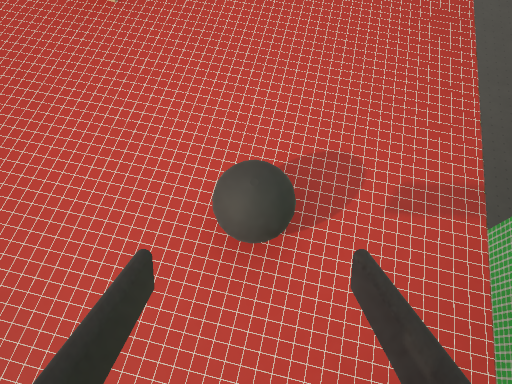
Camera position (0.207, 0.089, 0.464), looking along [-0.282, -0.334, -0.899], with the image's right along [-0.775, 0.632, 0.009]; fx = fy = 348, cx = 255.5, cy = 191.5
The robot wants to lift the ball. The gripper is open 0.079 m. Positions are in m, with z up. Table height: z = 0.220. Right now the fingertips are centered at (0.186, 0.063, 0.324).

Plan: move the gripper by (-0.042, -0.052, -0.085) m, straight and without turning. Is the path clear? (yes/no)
yes

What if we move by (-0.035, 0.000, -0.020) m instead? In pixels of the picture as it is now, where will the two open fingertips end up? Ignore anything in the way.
(226, 234) and (390, 234)

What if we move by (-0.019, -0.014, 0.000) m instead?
(175, 216) and (358, 216)

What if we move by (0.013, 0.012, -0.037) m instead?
(164, 325) and (330, 324)

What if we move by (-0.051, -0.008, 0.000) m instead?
(241, 185) and (416, 185)

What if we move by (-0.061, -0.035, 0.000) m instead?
(223, 135) and (385, 135)

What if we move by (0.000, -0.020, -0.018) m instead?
(141, 245) and (309, 245)

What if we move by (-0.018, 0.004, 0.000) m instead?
(196, 250) and (387, 250)
